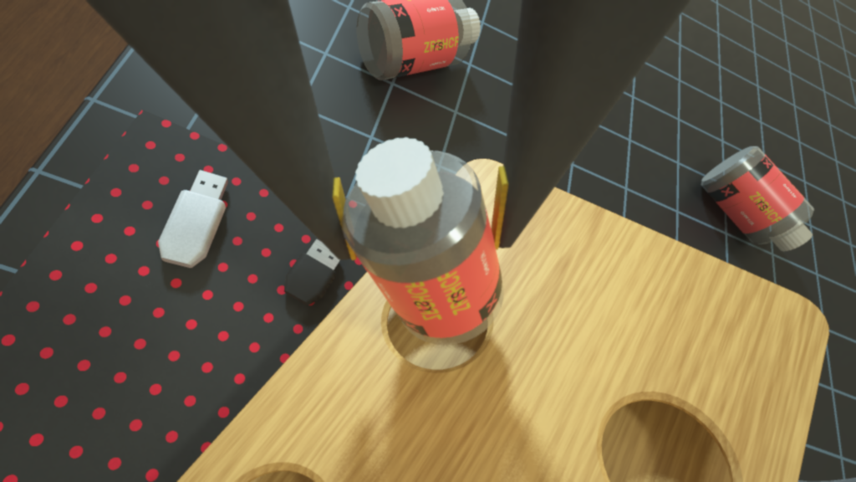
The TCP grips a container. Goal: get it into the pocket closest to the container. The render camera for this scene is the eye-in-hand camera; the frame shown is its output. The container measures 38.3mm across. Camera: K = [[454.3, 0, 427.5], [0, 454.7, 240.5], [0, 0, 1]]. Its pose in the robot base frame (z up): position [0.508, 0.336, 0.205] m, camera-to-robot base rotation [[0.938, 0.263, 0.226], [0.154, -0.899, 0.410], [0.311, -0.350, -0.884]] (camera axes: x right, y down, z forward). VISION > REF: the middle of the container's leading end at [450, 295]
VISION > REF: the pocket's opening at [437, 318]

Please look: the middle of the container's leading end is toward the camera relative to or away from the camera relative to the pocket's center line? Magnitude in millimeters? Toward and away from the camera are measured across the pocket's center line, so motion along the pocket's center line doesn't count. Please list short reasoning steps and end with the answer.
Leading end at [450, 295], pocket at [437, 318]
Gap along the axis ≈ 17.5 mm
Pushed straight in, it lands at [450, 318]
Its miss has a component of 0.4 px toward the camera
Scale that way ≈ 2.36 px/mm
Offset = 0.4 / 2.36 = 0.2 mm
Final answer: Toward, 0.2 mm

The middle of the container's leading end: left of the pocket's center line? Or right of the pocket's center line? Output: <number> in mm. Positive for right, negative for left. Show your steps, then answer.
Leading end at [450, 295], pocket at [437, 318]
Gap along the axis ≈ 17.5 mm
Pushed straight in, it lands at [450, 318]
Its miss has a component of 13.0 px right
Scale that way ≈ 2.6 px/mm
Offset = 13.0 / 2.6 = 5.0 mm
Final answer: 5.0

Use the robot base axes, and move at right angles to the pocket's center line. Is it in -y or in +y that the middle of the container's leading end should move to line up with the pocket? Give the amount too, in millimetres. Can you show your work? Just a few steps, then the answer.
Move right ≈ -5.0 mm, along [0.93, 0.16, 0.34]
Move away from the camera ≈ 0.2 mm, along [-0.07, 0.97, -0.24]
y: -5.0 × 0.16 + 0.2 × 0.97 = -0.6 mm
Final answer: -y, 0.6 mm

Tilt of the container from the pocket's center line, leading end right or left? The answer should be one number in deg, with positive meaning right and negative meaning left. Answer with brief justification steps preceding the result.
Leading end at [450, 295]
50 mm back along its center line: [411, 207]
If it were straight, that would be at [451, 202]
The difference has a component of 39.7 px left
At about 3.76 px/mm, that's 39.7 / 3.76 = 10.6 mm
Its back end leans asin(10.6 / 50) = 12° that way, so its leading end points right
Final answer: 12

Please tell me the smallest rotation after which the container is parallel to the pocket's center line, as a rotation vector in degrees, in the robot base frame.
[-2, 12, -3]

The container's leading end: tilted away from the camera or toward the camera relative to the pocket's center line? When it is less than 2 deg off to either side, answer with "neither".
neither

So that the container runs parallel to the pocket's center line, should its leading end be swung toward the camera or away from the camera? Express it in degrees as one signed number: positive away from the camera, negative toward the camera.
-1

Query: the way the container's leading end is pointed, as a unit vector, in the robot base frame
[0.56, -0.15, -0.82]

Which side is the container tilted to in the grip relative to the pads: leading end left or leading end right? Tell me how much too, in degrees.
Right, 12 deg
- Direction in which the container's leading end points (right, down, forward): [0.25, 0.56, 0.79]
